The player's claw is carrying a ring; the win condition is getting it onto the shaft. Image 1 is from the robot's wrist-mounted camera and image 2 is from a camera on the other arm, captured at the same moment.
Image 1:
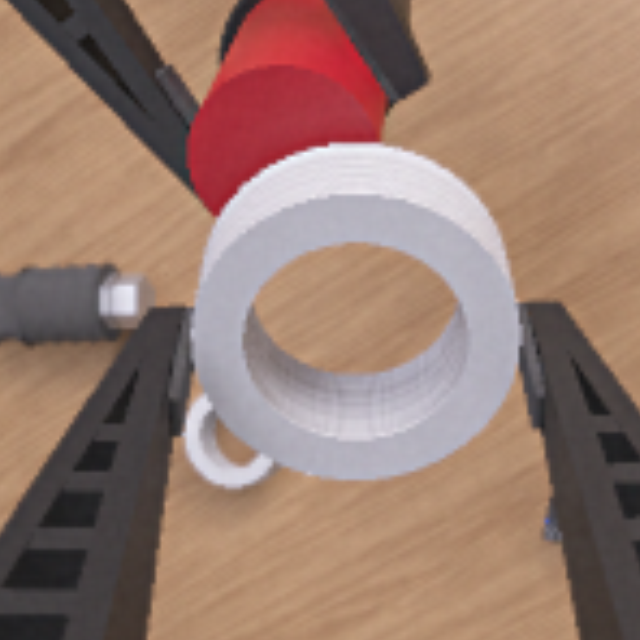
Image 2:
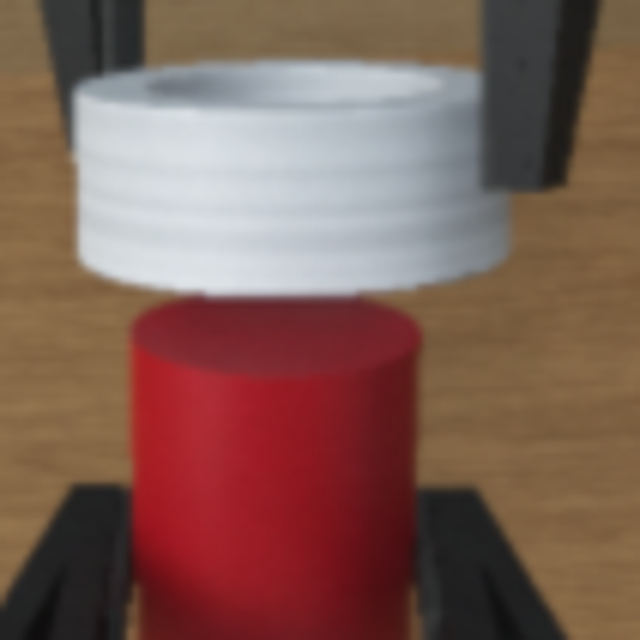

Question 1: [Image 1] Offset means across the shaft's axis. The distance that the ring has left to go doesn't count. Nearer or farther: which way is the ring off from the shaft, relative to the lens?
Farther
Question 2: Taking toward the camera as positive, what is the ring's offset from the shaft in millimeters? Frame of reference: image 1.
-12.3 mm
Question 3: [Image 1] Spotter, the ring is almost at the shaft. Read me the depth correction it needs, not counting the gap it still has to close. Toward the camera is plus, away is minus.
+12.3 mm
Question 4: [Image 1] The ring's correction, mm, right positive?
-10.3 mm
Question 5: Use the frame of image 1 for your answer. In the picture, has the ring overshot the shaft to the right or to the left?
It has overshot to the right.
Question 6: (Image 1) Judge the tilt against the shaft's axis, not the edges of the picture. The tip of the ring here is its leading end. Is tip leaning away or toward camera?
toward
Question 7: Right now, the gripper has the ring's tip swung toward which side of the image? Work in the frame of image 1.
Left
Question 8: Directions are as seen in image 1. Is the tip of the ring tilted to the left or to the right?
The tip is tilted to the left.
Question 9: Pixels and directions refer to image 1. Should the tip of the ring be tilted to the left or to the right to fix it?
The tip should be tilted to the right.
